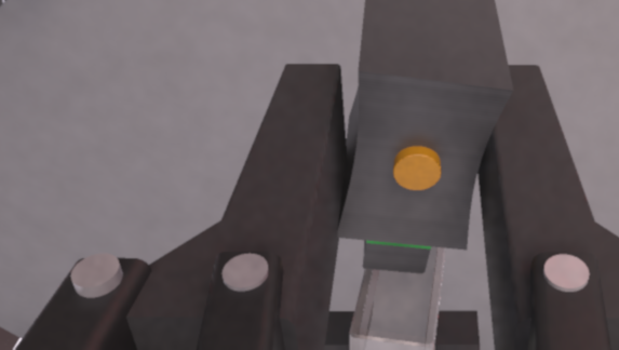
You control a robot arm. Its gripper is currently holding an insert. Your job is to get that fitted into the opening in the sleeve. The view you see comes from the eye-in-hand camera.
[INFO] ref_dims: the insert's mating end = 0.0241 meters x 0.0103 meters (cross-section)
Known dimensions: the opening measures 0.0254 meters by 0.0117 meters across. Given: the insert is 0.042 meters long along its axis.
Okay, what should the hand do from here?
Swing the insert's back end 6° left, pivoting on its tip. Turn it 8° clockwise, as seen from its back end. Move the insert 2.2 mm right. Then push it straight in.

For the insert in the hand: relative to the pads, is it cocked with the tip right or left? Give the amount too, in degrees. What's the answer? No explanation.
9° left

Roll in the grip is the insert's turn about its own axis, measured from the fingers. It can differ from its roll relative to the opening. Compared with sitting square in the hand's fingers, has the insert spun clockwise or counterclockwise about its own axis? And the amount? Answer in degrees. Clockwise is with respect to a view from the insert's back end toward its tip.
1° counterclockwise

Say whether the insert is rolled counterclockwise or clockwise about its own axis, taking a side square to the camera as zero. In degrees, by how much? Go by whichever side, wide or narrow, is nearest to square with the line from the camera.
7° counterclockwise
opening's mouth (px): (402, 277)
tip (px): (393, 221)
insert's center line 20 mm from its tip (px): (410, 135)
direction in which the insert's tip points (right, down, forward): [-0.17, 0.80, 0.57]
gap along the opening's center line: 14.6 mm
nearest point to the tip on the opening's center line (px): (406, 222)
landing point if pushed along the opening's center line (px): (390, 276)
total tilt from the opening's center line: 6°
